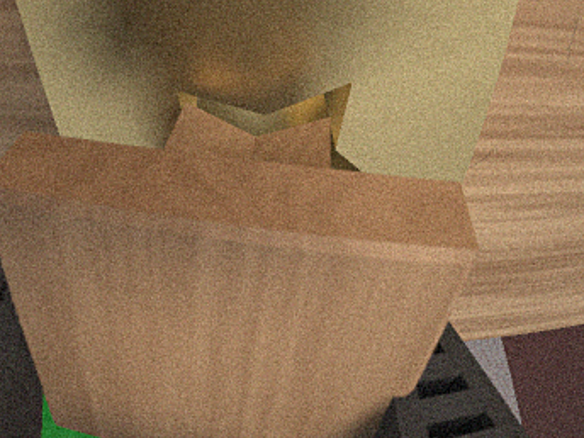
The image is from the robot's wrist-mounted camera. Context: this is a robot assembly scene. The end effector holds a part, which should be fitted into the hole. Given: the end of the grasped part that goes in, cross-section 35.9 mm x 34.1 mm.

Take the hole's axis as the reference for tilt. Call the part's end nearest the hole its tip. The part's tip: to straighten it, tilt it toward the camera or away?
Toward, by 13°.
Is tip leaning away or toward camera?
away
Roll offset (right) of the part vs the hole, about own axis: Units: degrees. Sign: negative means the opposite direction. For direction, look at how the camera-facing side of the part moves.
+4
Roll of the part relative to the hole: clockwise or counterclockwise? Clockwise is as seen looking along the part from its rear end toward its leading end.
clockwise
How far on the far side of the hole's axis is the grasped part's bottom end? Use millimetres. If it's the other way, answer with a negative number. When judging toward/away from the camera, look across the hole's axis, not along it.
-3.1
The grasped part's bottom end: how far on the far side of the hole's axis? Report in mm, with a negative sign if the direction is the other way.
-3.1
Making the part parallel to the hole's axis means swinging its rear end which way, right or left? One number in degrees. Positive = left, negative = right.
-9
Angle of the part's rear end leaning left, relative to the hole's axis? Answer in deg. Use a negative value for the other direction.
+9
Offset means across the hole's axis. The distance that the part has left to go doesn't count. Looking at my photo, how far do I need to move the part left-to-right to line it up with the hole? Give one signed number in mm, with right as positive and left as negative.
+2.4 mm
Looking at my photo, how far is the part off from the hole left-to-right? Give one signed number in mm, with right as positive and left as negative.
-2.4 mm
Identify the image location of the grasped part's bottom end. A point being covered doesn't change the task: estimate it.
(252, 185)
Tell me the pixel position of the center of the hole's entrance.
(265, 168)
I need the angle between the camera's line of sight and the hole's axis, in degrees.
48°
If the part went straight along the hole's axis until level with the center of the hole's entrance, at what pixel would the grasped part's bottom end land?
(251, 158)
